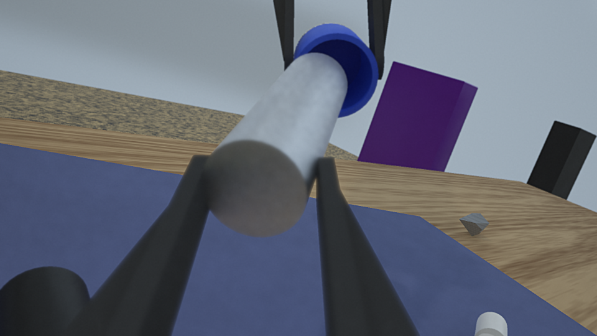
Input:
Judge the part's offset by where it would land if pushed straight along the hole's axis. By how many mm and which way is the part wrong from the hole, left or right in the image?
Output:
8.4 mm left
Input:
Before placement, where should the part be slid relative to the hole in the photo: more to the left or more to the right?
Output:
It should be slid more to the right.
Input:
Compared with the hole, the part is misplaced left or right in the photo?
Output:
Left
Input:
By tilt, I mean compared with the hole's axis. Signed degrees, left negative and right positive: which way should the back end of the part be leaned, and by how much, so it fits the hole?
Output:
+11°
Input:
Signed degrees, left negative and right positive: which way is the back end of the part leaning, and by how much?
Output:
-11°
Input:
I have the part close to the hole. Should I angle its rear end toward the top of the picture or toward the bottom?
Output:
Top
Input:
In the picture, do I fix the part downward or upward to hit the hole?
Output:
Fix it upward in the picture.
